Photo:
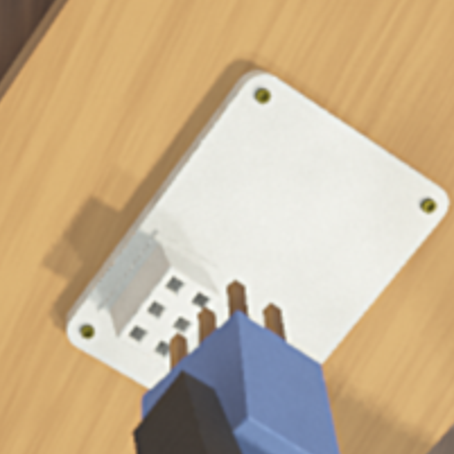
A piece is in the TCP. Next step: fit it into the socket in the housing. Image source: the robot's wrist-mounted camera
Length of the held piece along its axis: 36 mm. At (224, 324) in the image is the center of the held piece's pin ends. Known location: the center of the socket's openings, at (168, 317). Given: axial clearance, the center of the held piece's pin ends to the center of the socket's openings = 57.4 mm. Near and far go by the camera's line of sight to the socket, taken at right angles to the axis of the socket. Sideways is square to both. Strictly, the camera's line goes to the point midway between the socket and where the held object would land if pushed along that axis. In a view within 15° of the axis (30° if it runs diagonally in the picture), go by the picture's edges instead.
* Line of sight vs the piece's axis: 41 deg
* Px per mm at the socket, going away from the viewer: 3.6
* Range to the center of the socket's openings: 23.4 cm
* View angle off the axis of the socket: 31 deg
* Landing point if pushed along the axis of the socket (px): (162, 204)
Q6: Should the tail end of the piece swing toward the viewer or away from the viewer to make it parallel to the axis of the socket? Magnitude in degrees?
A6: Toward, 7 deg
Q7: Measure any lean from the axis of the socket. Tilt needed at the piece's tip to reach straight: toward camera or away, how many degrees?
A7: Away, 7°
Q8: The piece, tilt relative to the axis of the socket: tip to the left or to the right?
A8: Right
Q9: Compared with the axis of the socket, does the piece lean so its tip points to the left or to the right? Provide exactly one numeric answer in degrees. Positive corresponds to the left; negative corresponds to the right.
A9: -15
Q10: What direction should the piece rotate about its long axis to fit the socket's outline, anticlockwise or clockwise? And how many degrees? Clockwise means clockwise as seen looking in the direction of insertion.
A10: Anticlockwise, 1 deg
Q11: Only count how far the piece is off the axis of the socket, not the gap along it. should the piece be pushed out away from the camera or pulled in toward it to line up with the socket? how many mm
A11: pushed out away from the camera, 28.9 mm
